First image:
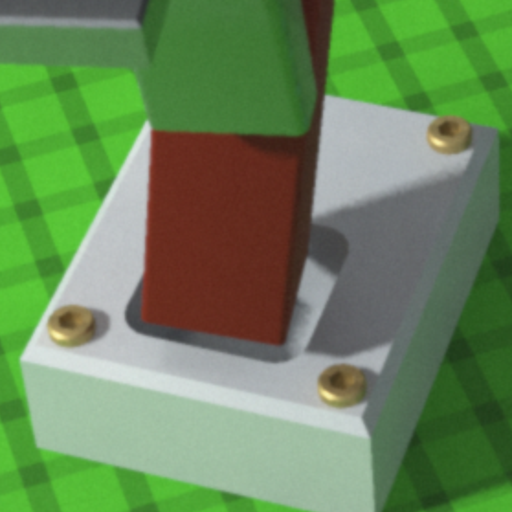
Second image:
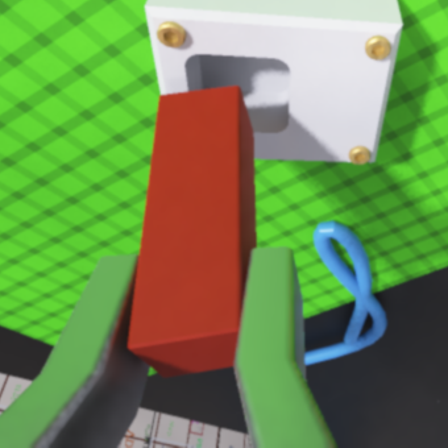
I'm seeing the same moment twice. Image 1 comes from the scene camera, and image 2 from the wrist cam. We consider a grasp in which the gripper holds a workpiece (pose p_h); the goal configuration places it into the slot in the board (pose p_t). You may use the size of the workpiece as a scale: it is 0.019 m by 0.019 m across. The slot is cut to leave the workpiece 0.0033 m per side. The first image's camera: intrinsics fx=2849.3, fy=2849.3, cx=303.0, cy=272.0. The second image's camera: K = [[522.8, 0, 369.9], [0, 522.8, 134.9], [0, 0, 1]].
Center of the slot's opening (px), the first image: (237, 280)
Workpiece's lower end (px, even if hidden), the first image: (225, 286)
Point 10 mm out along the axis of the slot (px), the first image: (232, 228)
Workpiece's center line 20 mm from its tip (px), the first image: (234, 173)
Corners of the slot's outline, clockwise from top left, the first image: (182, 196), (357, 232), (296, 369), (114, 328)
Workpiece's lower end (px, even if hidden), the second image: (209, 115)
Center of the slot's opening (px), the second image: (239, 96)
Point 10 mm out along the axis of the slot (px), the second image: (235, 122)
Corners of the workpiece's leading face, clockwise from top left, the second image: (160, 94), (238, 85), (252, 133), (182, 142)
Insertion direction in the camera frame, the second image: [-0.08, -0.70, 0.71]
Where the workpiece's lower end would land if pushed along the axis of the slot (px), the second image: (212, 98)
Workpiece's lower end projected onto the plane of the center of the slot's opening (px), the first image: (229, 318)
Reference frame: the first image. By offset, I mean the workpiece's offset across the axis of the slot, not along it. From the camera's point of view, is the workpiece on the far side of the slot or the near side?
The near side
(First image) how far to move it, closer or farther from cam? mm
farther, 6.8 mm
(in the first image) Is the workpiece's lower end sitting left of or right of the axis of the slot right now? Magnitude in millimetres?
Left, 1.7 mm
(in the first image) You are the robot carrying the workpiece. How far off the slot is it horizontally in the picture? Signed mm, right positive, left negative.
-1.7 mm
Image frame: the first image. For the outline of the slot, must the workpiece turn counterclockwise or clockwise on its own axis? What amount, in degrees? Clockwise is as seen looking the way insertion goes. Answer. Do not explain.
Clockwise, 9°
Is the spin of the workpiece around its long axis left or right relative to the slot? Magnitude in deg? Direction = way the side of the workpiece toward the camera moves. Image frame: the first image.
Right, 9°
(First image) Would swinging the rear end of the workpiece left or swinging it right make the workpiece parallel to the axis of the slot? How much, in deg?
Left, 8°
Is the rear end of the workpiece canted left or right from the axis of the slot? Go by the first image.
Right
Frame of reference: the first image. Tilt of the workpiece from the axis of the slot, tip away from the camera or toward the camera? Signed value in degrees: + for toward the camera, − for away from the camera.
2
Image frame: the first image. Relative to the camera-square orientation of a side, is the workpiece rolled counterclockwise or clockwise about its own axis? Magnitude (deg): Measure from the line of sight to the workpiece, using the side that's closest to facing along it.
Clockwise, 8°
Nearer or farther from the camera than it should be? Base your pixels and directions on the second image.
farther
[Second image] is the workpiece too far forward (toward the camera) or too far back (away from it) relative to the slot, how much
too far back, 2.5 mm
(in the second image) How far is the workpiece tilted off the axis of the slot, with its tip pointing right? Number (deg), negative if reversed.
-6
